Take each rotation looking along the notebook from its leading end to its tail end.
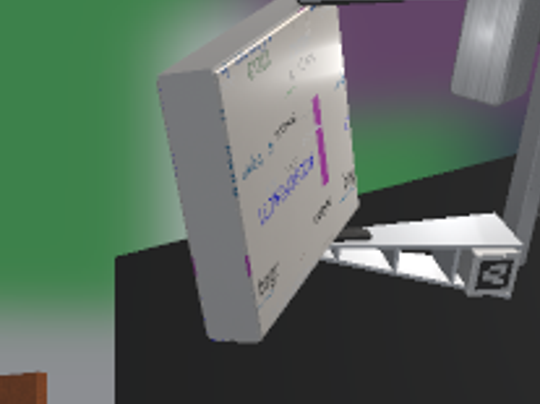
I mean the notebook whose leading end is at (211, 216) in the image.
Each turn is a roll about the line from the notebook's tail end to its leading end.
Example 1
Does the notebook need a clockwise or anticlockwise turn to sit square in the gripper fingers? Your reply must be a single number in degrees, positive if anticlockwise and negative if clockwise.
-13.0
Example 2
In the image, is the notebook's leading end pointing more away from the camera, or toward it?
toward
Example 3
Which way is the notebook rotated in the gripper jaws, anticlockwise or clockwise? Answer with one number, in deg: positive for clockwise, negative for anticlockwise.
-13.0
